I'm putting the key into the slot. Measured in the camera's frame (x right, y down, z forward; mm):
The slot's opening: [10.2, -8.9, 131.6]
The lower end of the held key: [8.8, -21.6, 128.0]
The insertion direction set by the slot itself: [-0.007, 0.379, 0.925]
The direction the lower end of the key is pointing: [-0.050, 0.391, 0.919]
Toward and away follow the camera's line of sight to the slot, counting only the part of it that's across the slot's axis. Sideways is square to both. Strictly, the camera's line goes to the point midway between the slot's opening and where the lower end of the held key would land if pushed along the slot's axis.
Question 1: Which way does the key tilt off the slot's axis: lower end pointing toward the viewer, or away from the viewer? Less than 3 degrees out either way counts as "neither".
neither
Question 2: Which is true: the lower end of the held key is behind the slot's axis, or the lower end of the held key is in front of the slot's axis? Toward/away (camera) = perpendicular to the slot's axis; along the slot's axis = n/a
Behind
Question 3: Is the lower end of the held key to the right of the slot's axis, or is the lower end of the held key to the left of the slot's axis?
Left
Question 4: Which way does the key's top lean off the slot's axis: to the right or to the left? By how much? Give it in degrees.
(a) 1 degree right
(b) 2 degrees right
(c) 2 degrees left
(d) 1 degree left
b
